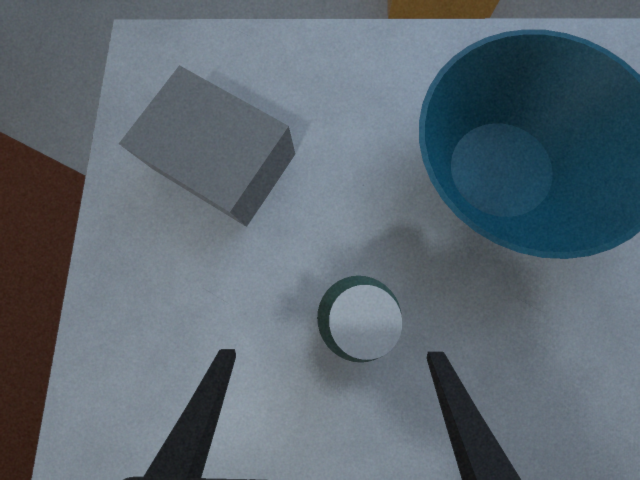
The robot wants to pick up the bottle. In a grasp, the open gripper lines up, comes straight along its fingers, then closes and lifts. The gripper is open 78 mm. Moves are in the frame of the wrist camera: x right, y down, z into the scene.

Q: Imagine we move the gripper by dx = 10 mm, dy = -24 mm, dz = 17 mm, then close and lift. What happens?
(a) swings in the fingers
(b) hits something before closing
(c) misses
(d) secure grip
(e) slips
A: d

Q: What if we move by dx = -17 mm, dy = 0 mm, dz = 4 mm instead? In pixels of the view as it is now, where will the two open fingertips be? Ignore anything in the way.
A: (198, 348) and (383, 350)

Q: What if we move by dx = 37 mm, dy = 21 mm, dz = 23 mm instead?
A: (324, 378) and (489, 381)
